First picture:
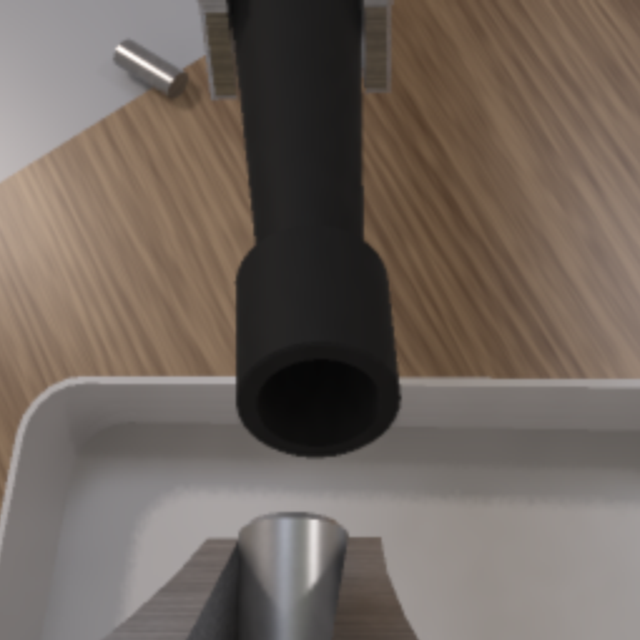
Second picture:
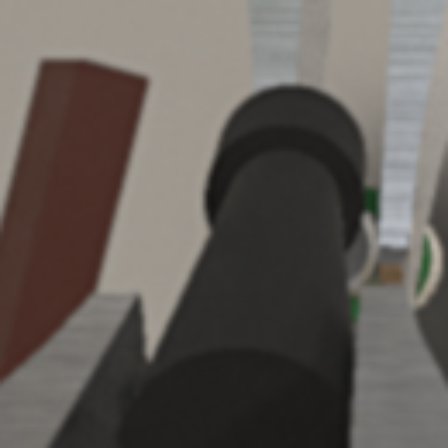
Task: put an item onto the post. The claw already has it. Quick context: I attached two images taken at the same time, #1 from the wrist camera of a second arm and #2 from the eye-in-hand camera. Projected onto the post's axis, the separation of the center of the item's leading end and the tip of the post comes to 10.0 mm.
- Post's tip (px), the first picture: (294, 526)
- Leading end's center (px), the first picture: (319, 404)
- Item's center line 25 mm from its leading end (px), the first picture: (309, 247)
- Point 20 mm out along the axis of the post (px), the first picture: (296, 359)
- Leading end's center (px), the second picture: (292, 156)
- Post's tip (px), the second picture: (328, 246)
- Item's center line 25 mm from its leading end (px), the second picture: (281, 223)
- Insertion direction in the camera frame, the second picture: [0.05, -0.01, 1.00]
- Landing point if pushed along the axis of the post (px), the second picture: (302, 162)
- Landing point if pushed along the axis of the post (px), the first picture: (318, 495)

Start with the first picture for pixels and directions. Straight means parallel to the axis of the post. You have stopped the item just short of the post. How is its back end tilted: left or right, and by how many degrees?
Left, 2.6°

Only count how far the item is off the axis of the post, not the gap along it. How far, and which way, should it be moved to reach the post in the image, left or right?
2.5 mm left

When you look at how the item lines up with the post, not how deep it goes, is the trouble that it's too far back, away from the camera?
No

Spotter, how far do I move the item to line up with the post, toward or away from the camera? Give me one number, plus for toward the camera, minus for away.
-10.4 mm

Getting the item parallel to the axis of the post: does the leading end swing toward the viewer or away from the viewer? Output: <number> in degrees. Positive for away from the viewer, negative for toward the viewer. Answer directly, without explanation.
20.8
